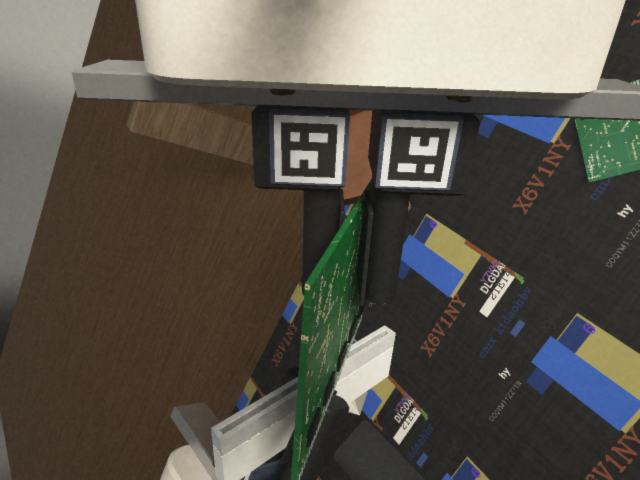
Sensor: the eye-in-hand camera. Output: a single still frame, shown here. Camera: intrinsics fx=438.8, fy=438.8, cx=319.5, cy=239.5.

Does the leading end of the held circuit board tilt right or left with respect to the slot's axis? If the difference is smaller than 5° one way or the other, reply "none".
none

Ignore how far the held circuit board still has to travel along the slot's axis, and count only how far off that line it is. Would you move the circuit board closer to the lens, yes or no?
No

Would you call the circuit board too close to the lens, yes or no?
Yes

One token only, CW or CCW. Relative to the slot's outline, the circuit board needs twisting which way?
CW

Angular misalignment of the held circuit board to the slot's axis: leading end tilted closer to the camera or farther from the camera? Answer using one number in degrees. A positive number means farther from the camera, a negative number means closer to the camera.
1

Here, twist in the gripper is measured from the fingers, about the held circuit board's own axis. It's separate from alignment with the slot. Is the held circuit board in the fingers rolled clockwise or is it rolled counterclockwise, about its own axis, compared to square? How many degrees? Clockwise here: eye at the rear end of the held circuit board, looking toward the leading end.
clockwise, 17°

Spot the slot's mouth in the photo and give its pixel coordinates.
[316, 373]

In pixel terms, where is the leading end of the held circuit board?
[333, 385]

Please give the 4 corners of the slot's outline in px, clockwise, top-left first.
[223, 426], [383, 330], [387, 333], [226, 431]

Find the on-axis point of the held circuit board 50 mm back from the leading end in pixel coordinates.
[350, 260]

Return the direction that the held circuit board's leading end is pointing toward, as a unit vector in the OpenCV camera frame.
[-0.08, 0.86, 0.50]

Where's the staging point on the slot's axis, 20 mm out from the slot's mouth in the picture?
[319, 329]

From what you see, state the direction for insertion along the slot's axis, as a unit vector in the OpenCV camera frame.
[-0.05, 0.88, 0.48]

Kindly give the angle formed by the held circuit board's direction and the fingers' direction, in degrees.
2°

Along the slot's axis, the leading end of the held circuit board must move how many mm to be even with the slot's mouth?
2.1 mm

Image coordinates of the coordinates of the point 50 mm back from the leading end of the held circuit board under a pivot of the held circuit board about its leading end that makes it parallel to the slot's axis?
[345, 257]

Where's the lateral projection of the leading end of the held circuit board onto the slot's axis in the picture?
[316, 369]

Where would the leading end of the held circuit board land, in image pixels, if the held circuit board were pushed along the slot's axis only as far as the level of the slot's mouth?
[333, 390]
